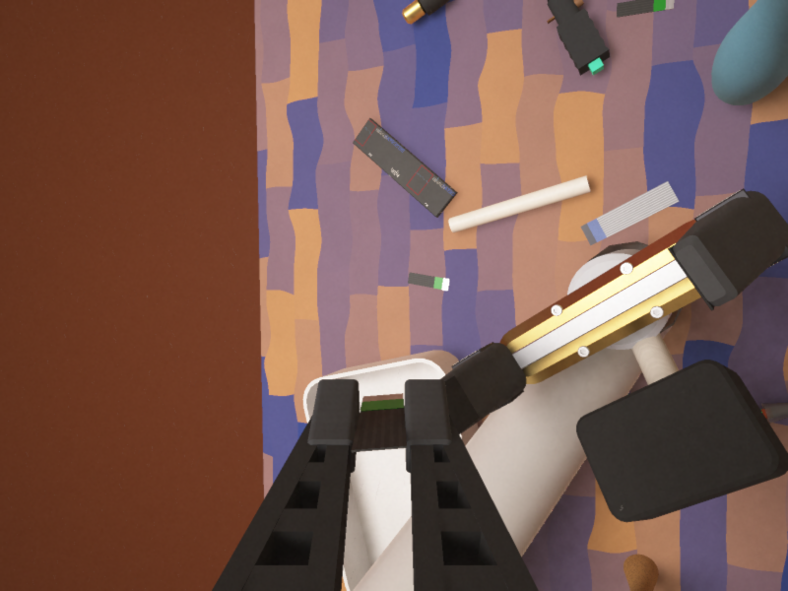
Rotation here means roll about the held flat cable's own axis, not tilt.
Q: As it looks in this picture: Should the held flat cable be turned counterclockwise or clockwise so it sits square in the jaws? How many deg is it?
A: Clockwise, 5 degrees
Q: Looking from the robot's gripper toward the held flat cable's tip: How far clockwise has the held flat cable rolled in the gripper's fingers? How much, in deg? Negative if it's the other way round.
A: -5
